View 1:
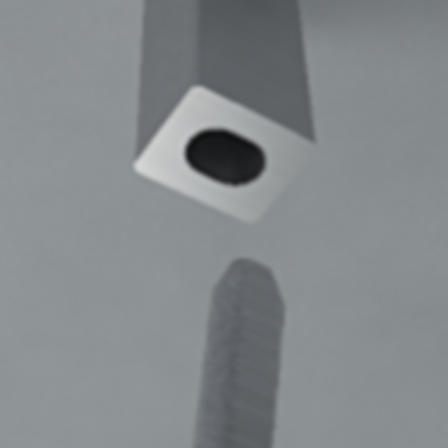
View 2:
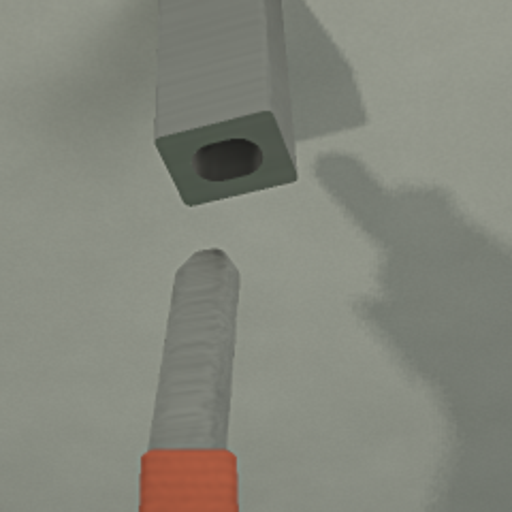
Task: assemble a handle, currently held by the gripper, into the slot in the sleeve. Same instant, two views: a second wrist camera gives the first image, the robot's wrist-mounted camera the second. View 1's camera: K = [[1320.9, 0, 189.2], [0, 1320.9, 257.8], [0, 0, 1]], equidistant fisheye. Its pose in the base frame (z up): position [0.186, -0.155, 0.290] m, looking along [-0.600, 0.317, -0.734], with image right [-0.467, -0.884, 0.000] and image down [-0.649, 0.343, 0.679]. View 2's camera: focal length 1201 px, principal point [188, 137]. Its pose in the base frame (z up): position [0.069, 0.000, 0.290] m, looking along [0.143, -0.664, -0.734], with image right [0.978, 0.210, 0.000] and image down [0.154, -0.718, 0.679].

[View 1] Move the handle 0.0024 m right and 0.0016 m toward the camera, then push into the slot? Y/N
No. That move goes the wrong way. Tilt the handle's back end 7° right and 11° toward the camera, pivoting on its leading end. Twist it 4° counterclockwise, as seen from its back end. Move the handle 0.0024 m left and 0.0016 m toward the camera. Then push it straight in.
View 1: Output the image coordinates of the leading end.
[251, 270]
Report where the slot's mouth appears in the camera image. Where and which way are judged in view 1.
[225, 157]
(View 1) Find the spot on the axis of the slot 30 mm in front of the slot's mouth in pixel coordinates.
[231, 343]
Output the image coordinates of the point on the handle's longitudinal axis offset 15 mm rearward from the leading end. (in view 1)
[238, 390]
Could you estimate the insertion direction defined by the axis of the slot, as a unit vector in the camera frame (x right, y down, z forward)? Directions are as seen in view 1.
[0.00, -0.68, 0.73]
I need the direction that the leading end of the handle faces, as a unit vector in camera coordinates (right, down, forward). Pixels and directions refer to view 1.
[0.11, -0.81, 0.58]
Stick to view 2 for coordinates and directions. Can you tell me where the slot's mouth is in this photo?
[227, 160]
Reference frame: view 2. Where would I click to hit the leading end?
[209, 260]
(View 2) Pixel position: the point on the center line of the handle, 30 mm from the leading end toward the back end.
[190, 423]
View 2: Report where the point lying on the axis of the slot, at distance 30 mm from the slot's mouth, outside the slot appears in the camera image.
[233, 330]
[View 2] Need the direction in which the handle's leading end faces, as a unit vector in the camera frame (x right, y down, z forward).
[0.08, -0.50, 0.86]
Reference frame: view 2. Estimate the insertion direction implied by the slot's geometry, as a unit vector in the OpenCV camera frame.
[0.00, -0.68, 0.73]
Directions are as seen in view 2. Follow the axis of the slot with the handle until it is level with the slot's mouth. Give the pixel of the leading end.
[207, 165]
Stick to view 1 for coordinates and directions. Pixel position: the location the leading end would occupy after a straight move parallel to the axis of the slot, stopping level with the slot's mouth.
[246, 167]
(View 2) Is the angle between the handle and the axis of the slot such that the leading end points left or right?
Right
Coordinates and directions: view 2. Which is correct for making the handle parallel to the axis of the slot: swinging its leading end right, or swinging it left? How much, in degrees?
Left, 4°
